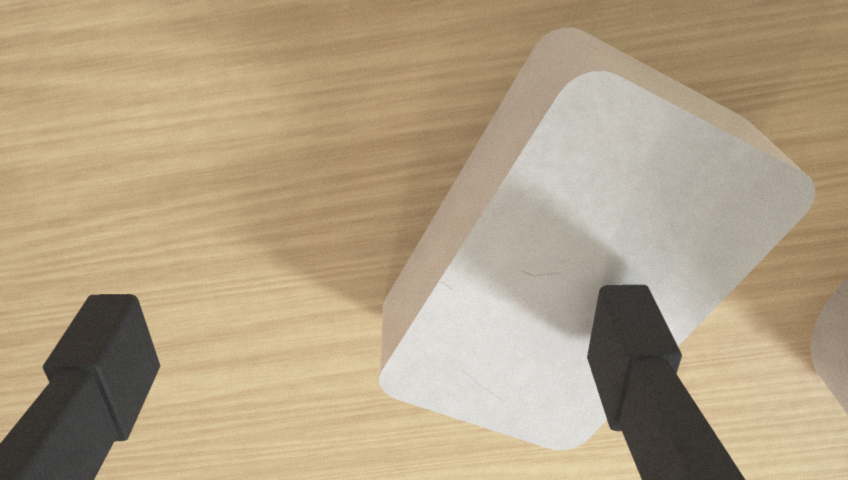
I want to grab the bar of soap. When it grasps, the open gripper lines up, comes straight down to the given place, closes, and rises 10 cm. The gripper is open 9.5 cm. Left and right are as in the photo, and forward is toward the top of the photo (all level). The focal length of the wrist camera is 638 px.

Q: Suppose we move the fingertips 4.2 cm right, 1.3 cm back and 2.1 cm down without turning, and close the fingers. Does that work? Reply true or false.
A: true

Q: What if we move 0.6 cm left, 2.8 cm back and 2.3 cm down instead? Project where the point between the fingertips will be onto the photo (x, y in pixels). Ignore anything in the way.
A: (359, 350)

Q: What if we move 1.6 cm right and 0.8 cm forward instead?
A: (447, 298)

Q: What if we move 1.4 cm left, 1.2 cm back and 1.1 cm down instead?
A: (316, 337)
